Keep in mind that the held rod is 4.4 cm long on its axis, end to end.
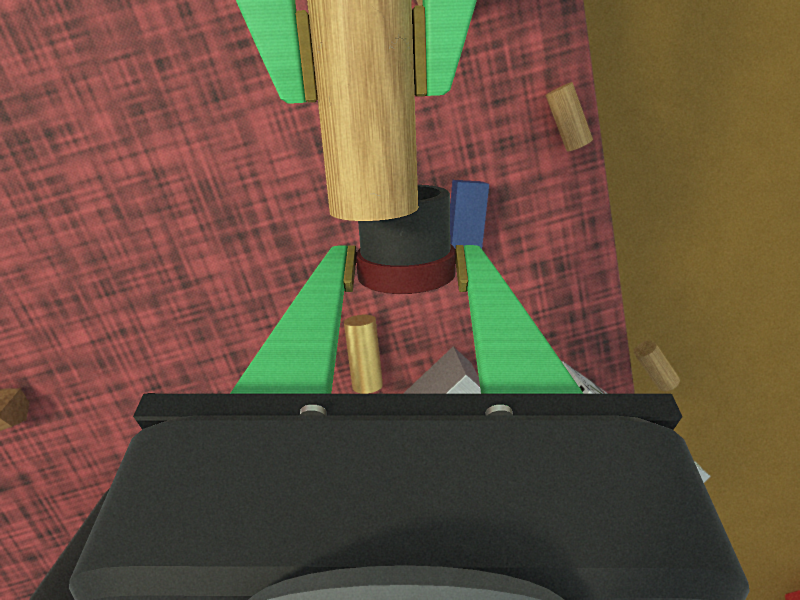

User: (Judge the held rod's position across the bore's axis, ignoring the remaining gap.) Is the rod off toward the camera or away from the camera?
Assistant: toward the camera

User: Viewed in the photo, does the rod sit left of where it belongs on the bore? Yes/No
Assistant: Yes

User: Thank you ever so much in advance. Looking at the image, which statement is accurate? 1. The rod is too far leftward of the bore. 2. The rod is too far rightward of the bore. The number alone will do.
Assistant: 1

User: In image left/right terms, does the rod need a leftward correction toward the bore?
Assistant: No
